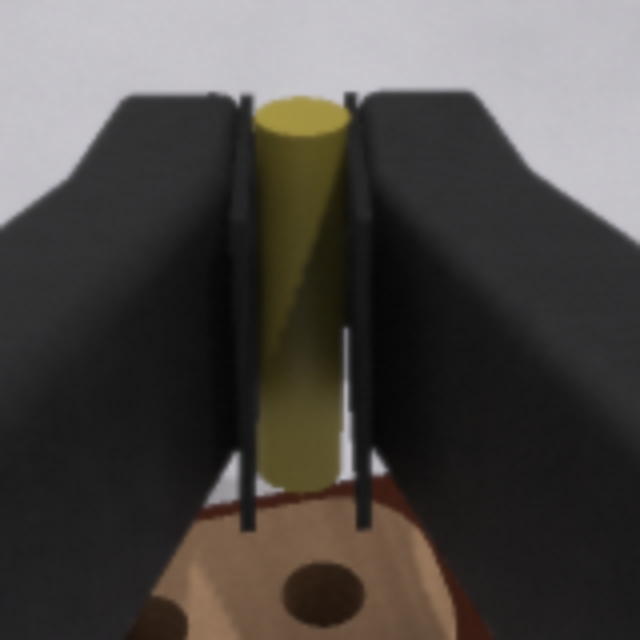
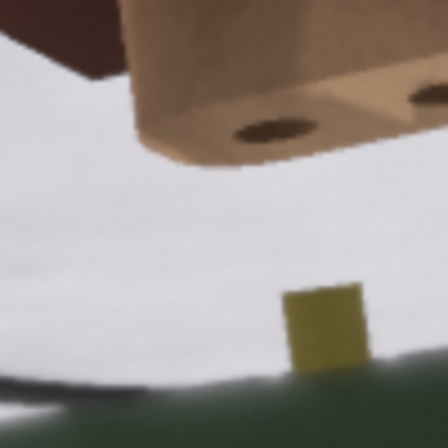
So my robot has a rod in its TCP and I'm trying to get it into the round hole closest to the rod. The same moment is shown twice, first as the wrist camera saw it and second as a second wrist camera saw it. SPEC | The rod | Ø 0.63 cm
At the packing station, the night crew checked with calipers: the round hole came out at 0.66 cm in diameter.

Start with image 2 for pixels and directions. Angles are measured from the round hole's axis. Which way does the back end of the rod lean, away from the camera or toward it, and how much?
Away from the camera, 10 degrees.
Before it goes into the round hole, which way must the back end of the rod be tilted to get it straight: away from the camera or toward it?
The back end must be tilted 10° toward the camera.
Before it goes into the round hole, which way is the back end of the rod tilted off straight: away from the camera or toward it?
The back end is tilted 10° away from the camera.
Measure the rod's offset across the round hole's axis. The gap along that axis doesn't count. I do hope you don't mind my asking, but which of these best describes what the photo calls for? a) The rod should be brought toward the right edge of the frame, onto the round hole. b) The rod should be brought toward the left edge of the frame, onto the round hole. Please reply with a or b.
b
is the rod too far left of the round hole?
no
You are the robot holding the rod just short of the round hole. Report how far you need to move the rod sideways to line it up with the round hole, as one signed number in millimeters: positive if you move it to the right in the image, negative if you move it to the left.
-2 mm
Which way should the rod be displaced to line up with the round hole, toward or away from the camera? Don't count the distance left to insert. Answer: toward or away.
toward
